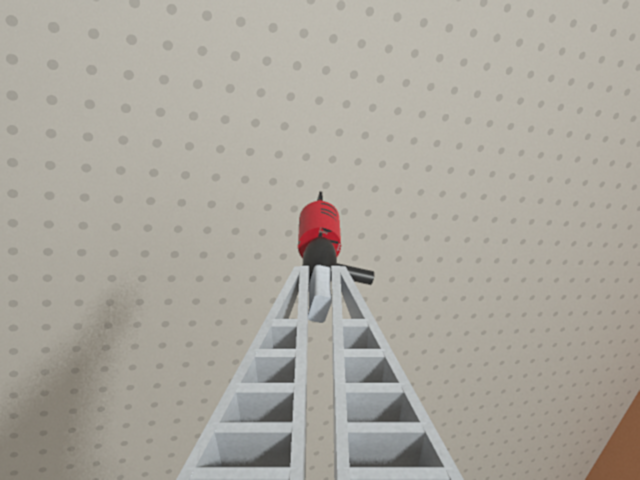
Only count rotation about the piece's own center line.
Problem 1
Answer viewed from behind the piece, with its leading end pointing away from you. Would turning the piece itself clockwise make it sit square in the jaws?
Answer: no
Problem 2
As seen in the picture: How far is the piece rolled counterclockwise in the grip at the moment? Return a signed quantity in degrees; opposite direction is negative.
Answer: -15
